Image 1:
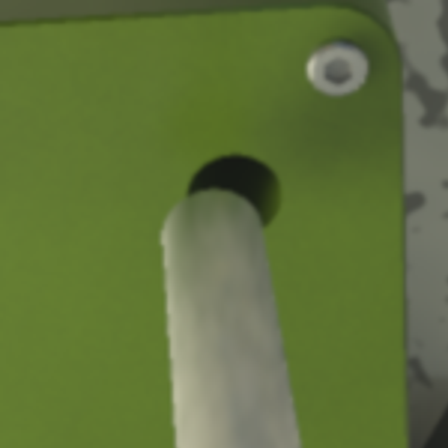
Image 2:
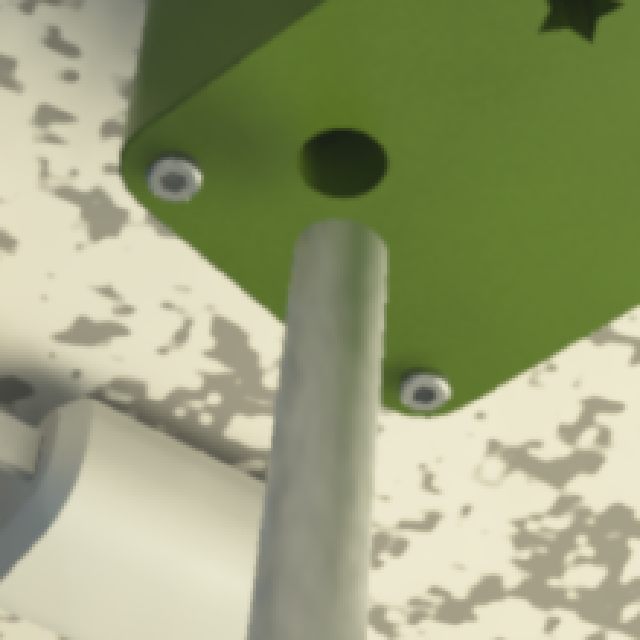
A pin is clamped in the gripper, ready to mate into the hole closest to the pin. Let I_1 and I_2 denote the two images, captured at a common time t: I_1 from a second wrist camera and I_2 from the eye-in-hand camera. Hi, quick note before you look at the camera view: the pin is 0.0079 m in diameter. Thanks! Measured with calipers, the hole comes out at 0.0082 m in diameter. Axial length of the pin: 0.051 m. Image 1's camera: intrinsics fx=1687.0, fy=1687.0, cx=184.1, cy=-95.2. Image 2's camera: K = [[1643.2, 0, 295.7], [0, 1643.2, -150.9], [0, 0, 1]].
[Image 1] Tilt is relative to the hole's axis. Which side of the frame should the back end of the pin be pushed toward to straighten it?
Left
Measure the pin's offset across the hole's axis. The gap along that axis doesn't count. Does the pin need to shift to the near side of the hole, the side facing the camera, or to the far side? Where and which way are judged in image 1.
far
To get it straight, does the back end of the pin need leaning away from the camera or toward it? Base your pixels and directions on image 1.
Away from the camera
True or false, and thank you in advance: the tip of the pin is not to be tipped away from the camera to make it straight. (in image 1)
True
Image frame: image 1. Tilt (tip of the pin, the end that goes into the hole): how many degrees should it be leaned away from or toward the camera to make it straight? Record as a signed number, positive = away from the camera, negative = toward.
-2°
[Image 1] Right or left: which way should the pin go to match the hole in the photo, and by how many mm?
Right, 2.0 mm
